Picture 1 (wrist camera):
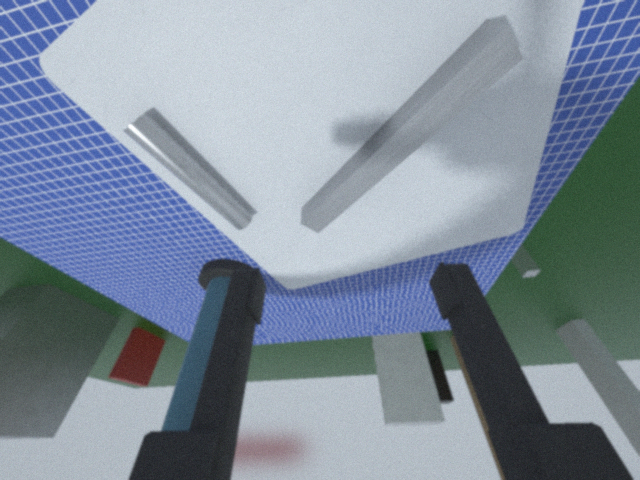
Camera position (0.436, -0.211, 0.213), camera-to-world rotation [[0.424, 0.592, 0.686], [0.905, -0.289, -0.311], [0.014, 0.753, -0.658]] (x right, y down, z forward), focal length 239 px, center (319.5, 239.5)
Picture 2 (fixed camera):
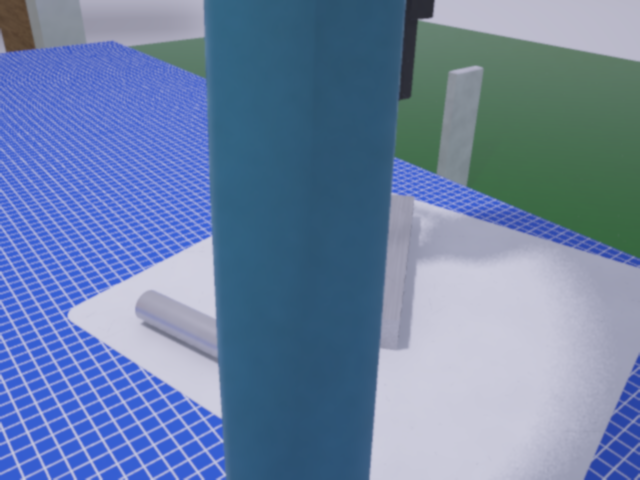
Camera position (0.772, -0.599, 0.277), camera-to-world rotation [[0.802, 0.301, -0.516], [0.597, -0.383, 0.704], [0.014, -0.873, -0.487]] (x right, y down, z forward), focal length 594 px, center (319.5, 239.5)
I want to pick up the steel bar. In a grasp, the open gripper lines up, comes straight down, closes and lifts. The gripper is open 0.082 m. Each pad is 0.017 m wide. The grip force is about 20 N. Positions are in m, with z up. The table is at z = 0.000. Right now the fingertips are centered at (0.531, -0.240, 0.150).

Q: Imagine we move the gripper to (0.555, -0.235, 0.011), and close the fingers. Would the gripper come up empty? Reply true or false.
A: true
